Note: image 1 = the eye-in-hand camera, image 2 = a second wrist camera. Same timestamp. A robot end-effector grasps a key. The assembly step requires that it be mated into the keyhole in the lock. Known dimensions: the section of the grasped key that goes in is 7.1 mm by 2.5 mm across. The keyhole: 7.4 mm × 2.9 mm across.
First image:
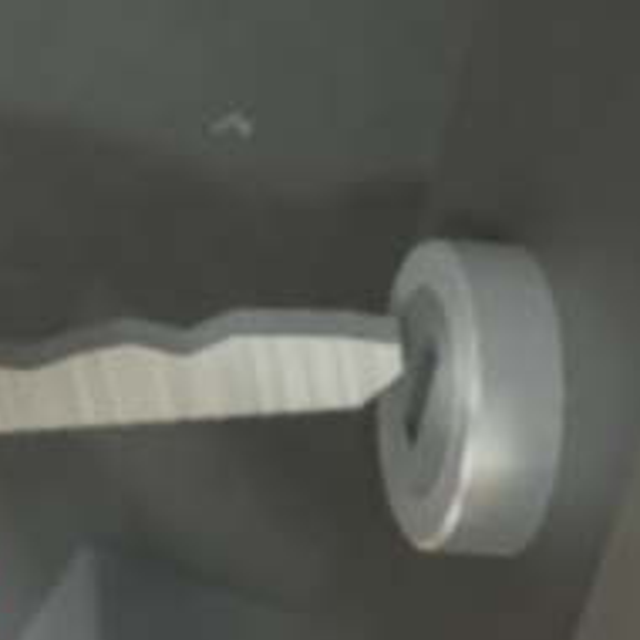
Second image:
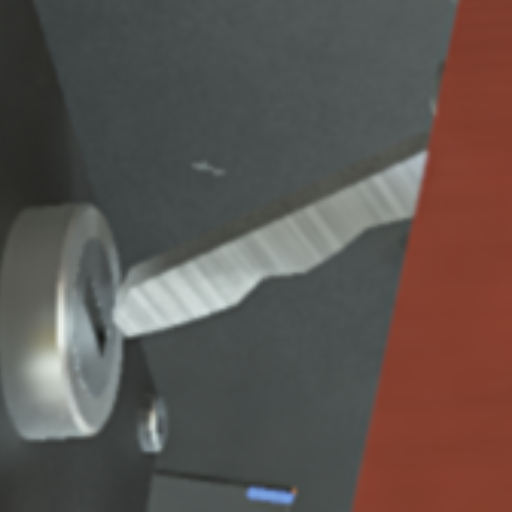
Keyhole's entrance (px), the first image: (421, 391)
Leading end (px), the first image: (399, 345)
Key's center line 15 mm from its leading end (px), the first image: (155, 364)
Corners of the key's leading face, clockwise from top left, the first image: (396, 318), (400, 344), (402, 372), (398, 346)
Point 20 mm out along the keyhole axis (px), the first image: (98, 366)
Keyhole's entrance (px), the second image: (95, 316)
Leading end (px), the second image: (121, 318)
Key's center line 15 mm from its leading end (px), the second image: (277, 245)
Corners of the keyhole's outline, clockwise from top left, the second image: (88, 273), (107, 331), (101, 359), (82, 300)
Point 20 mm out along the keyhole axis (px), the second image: (331, 298)
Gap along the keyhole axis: 2 mm
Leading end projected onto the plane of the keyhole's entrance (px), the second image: (103, 319)
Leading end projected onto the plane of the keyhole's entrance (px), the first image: (423, 347)

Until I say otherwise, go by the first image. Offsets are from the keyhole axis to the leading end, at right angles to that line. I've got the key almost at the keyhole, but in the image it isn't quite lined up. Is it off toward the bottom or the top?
top

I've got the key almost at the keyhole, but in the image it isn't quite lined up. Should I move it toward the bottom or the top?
bottom

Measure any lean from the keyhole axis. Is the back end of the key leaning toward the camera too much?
No

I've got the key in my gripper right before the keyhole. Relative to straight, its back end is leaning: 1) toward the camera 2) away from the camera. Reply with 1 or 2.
2

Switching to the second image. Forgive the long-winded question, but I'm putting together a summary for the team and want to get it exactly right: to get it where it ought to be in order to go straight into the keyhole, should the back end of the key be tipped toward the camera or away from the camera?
Away

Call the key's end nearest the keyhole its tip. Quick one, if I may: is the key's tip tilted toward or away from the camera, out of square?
Away

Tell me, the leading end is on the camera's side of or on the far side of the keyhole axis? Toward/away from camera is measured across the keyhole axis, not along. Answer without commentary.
Far side

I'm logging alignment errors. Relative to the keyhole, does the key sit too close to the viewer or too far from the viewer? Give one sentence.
It sits too far from the viewer.
